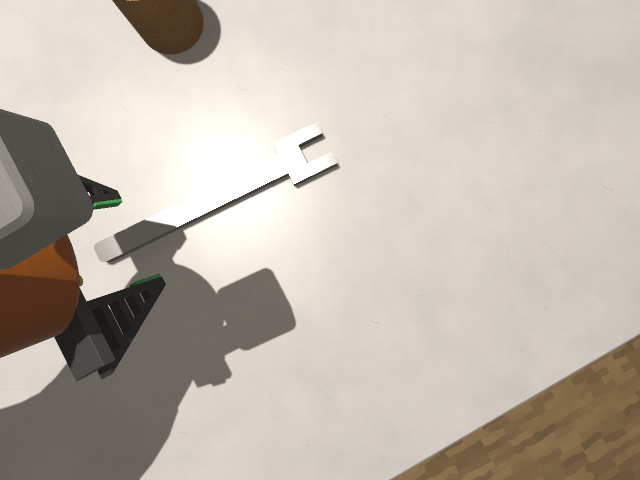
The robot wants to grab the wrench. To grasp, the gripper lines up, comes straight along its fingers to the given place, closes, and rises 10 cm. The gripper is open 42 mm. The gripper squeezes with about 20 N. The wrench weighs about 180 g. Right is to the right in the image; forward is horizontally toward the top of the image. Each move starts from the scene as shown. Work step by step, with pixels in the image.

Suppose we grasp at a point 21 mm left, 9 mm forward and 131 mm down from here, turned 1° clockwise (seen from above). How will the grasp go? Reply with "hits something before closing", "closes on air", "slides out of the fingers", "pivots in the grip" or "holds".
Open fingertips: [170, 215] and [192, 260]
Their height above the table: -65 mm
Way in: a finger hits the table at [82, 229].
Answer: hits something before closing

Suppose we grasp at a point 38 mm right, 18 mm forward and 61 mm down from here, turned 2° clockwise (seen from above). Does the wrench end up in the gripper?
Open fingertips: [222, 189] and [249, 245]
Their height above the table: 5 mm
Way in: a finger hits the wrench at [213, 186].
Answer: No.
